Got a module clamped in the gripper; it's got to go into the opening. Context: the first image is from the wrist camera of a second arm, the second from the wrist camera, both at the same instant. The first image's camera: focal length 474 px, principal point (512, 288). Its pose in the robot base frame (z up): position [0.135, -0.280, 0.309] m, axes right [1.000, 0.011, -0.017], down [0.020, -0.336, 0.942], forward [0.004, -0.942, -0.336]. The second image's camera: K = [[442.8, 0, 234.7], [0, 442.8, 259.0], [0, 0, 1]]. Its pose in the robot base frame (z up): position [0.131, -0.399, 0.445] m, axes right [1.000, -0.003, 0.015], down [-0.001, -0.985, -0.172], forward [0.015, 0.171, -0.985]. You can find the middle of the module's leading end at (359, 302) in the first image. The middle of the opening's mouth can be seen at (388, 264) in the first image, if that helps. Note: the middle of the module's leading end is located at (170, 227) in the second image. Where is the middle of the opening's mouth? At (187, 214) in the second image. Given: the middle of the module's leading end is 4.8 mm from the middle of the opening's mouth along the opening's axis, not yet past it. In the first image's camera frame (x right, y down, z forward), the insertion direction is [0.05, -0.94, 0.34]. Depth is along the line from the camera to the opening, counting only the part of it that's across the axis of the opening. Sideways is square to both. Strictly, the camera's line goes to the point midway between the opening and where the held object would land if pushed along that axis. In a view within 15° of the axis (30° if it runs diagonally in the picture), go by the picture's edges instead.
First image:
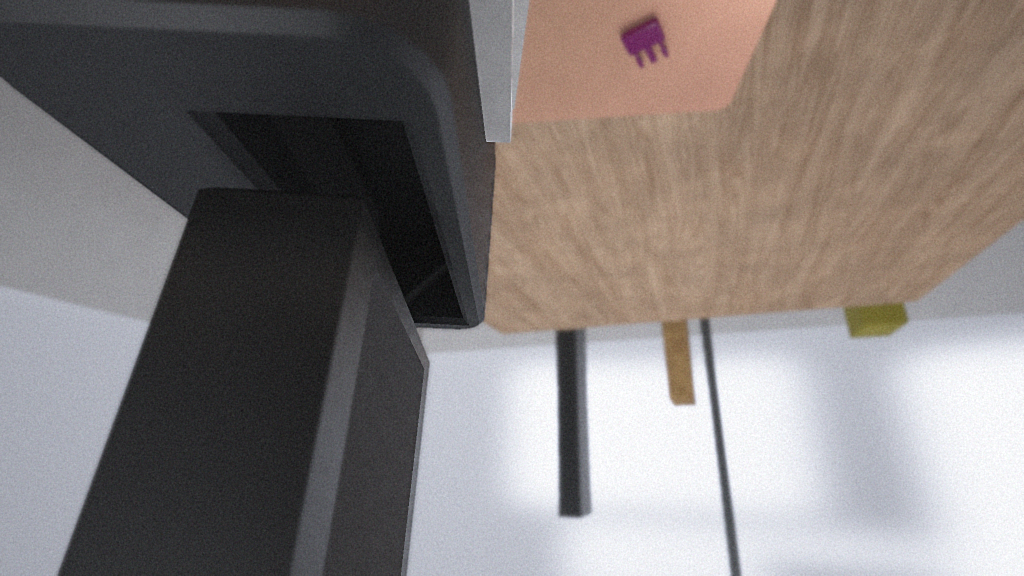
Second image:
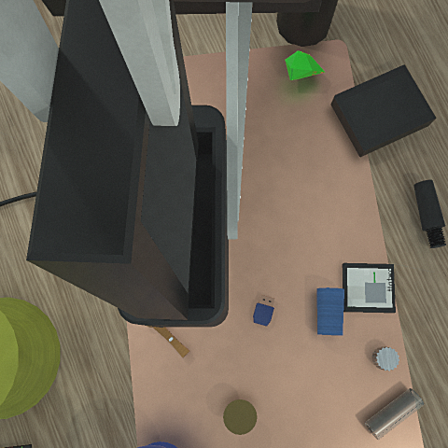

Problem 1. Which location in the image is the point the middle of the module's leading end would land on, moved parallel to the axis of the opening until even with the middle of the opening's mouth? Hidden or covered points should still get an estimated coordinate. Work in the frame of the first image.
(364, 276)
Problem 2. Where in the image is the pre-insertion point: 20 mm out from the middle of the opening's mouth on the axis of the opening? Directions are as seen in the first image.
(369, 387)
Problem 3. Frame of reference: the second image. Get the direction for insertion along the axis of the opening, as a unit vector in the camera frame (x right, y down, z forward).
[0.02, 0.18, 0.98]
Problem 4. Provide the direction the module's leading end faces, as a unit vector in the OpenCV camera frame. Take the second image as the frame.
[0.01, 0.24, 0.97]
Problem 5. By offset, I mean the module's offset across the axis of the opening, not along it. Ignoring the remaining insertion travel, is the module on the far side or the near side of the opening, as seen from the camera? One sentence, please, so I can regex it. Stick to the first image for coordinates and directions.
It is on the far side.
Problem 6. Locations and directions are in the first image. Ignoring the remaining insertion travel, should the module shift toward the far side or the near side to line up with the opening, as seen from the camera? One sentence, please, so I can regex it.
It should shift toward the near side.
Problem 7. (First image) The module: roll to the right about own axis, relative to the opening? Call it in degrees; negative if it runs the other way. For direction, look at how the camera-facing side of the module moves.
2
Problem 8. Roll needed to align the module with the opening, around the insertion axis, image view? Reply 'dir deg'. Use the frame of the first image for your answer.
ccw 2
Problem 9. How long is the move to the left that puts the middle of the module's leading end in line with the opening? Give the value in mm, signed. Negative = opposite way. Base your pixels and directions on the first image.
-3.6
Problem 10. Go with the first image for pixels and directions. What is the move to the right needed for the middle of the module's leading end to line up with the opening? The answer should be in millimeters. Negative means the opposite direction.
3.6
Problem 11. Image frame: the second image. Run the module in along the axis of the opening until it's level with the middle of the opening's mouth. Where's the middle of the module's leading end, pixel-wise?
(172, 230)
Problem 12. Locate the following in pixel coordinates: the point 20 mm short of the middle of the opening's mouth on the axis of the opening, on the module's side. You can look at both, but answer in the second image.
(180, 198)
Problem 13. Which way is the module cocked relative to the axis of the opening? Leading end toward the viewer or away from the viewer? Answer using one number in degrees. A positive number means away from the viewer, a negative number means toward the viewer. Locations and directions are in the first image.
4
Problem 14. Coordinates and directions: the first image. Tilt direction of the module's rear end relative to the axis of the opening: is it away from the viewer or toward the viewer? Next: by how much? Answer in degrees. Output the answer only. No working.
toward, 4°
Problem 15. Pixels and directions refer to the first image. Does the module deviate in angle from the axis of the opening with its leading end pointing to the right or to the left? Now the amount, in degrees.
right, 1°
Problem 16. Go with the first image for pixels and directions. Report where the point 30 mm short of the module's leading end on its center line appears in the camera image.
(326, 489)
